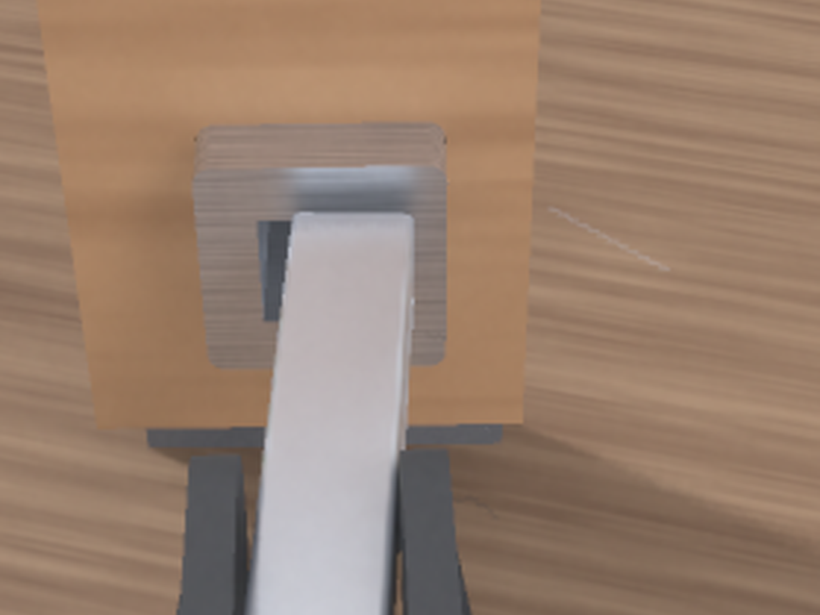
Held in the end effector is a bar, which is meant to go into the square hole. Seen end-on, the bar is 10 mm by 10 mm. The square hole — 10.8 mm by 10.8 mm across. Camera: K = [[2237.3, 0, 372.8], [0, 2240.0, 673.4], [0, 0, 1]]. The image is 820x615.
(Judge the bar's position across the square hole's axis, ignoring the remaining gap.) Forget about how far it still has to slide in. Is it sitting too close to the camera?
Yes

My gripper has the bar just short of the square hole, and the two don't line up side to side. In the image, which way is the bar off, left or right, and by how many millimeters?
Right, 3 mm

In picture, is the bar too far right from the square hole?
Yes

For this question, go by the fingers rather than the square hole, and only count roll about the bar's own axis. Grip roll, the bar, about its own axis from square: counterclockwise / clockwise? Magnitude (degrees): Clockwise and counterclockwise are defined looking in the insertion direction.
0°

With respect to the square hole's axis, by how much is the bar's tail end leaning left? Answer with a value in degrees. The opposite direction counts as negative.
3

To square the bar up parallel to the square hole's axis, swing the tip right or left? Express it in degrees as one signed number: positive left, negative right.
3
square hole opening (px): [323, 271]
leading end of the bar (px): [353, 262]
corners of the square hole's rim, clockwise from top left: [256, 220], [385, 218], [387, 321], [263, 322]
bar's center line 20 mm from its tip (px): [339, 420]
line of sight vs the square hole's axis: 37°
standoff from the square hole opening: 2 mm
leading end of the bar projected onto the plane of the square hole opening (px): [353, 247]
